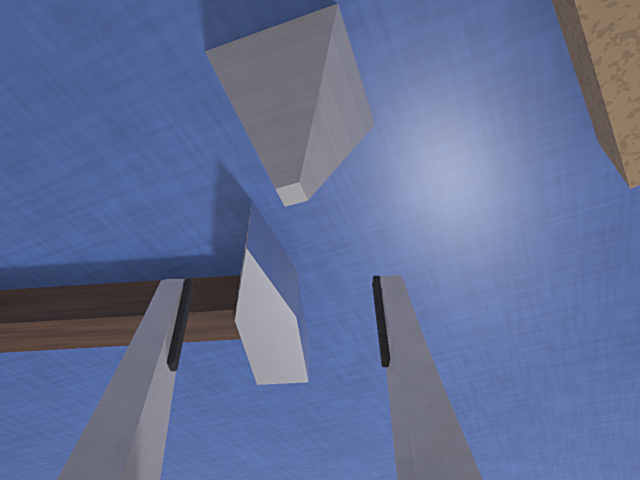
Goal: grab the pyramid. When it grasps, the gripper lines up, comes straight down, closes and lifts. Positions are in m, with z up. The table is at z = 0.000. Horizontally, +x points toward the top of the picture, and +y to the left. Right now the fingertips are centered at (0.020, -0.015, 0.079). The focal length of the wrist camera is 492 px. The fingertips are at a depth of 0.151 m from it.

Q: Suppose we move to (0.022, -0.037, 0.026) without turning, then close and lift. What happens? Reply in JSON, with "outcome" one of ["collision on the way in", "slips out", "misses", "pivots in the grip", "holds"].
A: {"outcome": "collision on the way in"}
